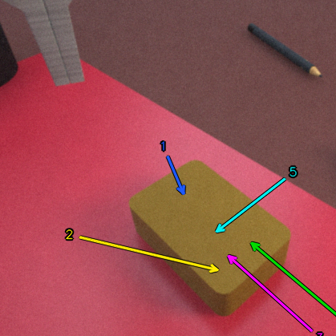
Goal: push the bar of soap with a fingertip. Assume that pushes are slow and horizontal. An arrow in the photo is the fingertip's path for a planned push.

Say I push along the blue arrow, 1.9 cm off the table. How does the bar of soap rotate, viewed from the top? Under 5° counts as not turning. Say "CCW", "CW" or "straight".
straight
